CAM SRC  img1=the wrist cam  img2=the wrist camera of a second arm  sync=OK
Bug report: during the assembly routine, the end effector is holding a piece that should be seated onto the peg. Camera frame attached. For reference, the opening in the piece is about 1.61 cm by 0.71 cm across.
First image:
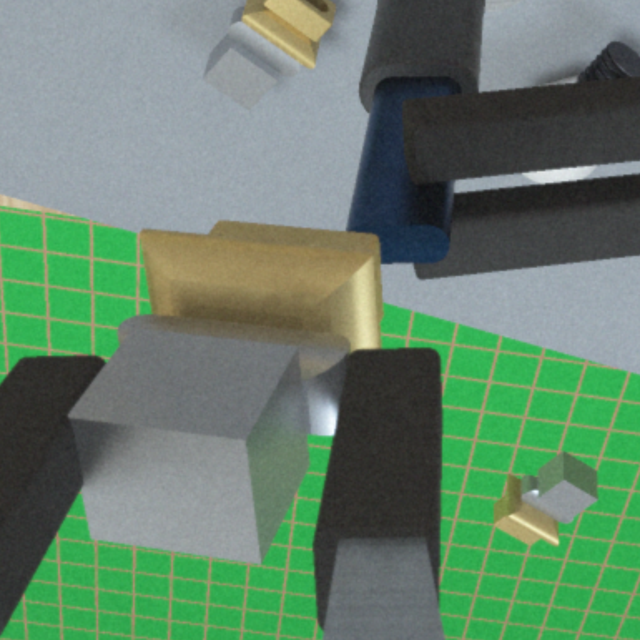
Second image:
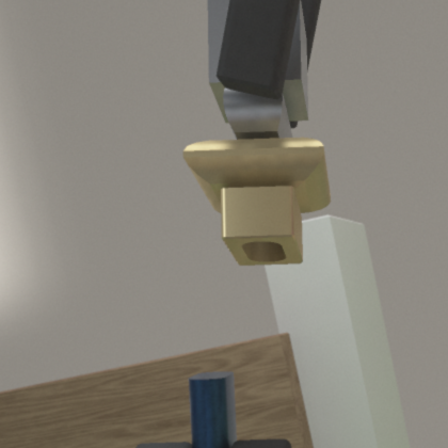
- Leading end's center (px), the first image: (300, 268)
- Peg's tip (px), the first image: (396, 244)
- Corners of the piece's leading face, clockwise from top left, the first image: (215, 218), (379, 233), (384, 318), (226, 302)
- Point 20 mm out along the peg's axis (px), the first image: (385, 321)
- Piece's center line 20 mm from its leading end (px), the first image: (247, 356)
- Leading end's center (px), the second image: (264, 252)
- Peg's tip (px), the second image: (211, 375)
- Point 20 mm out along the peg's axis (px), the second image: (206, 259)
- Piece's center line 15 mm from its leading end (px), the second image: (262, 172)
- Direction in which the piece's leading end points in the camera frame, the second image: [0.03, 1.00, -0.09]
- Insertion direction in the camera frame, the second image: [0.03, 1.00, 0.09]
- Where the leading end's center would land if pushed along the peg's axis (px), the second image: (269, 369)
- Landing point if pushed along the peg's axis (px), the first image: (320, 189)
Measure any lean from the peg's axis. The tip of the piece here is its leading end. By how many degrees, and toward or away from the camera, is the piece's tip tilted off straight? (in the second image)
10.5 degrees, toward the camera.
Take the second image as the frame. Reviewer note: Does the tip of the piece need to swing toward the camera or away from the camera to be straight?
The tip needs to swing 10.5° away from the camera.
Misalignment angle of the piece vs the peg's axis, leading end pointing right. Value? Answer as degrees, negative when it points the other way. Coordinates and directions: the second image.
-1.5
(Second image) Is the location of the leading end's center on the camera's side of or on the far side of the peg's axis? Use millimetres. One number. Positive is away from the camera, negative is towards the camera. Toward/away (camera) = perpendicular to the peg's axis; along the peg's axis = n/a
9.0
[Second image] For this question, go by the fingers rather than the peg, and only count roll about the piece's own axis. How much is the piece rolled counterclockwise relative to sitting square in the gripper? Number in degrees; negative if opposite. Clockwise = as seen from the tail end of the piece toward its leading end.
0.0
